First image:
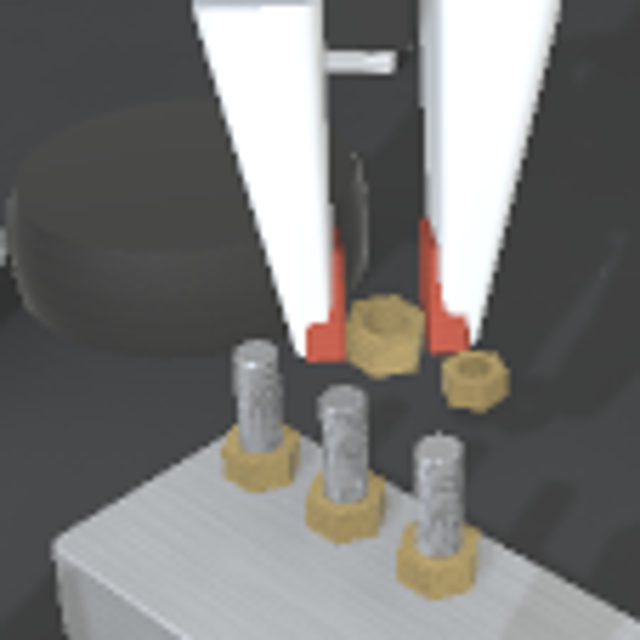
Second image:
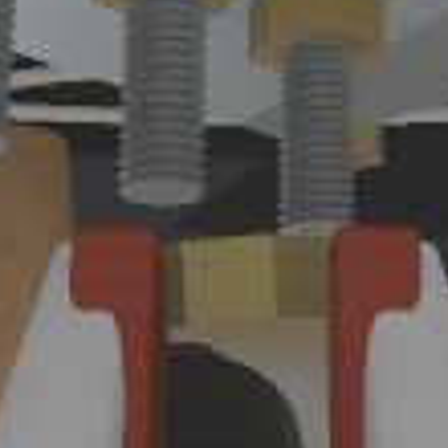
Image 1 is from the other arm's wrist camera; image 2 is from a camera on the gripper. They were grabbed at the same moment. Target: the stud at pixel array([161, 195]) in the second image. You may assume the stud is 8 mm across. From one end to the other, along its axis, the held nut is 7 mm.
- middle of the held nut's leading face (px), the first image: (383, 351)
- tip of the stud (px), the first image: (343, 397)
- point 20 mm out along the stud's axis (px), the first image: (339, 297)
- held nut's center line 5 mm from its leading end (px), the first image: (385, 328)
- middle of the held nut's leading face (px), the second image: (243, 241)
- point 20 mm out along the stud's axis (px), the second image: (157, 418)
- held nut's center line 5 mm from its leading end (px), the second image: (247, 300)
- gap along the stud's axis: 5.4 mm
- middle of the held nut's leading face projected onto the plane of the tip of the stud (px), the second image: (243, 180)
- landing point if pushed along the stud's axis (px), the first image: (384, 377)
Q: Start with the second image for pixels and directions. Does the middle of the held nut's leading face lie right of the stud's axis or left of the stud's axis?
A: right
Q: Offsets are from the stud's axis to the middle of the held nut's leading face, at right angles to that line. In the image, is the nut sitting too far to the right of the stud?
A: Yes
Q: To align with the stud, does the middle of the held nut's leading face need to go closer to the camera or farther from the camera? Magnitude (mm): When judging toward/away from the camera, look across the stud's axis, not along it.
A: farther, 5.7 mm
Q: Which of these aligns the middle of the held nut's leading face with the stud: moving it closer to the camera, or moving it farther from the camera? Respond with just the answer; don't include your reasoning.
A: farther
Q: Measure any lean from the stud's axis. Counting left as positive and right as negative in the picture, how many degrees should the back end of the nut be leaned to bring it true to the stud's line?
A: 4°
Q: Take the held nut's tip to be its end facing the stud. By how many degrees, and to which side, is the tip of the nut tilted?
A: 4° to the left
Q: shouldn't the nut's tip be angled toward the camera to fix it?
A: no
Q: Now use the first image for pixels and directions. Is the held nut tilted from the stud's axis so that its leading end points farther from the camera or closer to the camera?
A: farther
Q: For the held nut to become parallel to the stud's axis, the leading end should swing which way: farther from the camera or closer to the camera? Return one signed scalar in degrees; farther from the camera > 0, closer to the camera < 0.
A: -8
